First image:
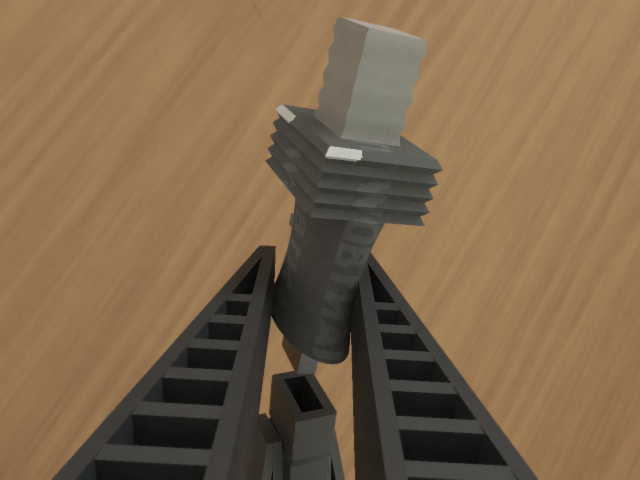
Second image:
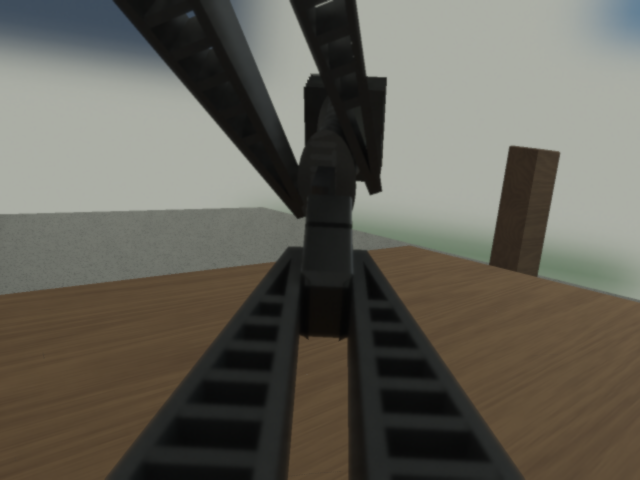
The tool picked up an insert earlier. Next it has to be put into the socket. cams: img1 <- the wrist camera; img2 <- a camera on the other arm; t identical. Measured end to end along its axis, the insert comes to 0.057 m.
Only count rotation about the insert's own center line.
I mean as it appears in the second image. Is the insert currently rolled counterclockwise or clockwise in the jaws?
Clockwise
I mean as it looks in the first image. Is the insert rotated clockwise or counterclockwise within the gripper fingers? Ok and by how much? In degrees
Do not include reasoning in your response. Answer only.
Counterclockwise, 20.8 degrees
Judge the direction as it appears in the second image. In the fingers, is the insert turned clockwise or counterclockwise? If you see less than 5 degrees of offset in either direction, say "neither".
Clockwise
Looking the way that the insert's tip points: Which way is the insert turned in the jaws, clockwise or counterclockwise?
Counterclockwise
